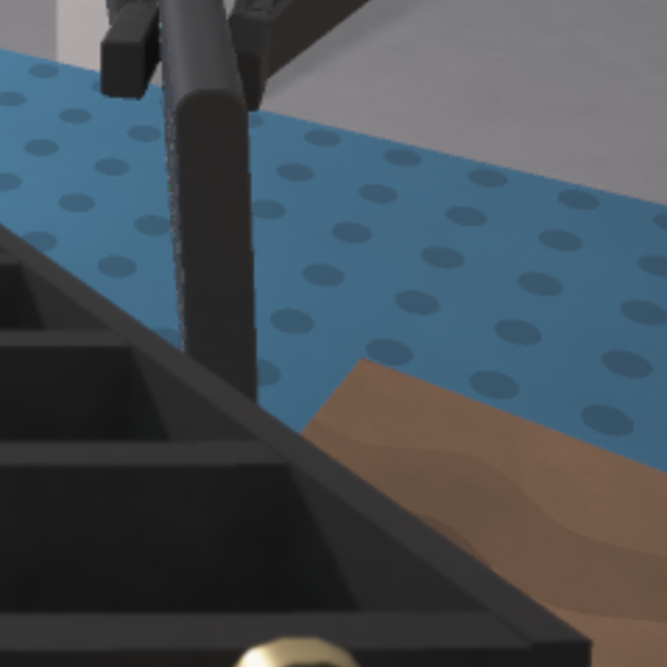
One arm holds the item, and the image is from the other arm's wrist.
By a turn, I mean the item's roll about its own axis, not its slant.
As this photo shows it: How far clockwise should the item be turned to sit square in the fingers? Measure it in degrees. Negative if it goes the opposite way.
3
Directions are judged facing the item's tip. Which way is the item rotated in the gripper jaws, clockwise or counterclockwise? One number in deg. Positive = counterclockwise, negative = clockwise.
3
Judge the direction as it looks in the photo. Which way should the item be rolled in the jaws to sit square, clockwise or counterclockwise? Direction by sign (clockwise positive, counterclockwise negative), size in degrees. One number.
3
